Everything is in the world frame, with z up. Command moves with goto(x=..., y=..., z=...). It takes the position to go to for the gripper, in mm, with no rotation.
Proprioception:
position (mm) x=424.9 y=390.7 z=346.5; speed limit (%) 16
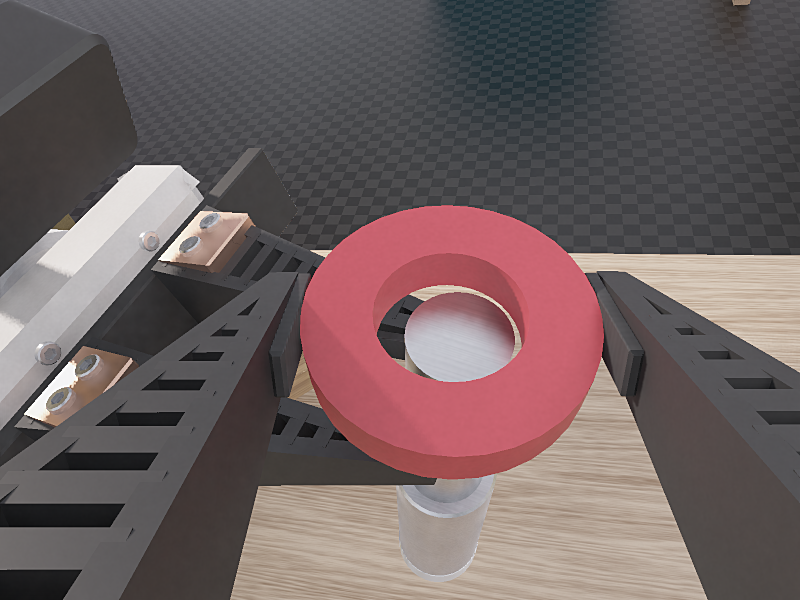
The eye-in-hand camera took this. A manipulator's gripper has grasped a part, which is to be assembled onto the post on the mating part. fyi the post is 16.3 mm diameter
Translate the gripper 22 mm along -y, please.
goto(x=424.9, y=368.7, z=346.5)
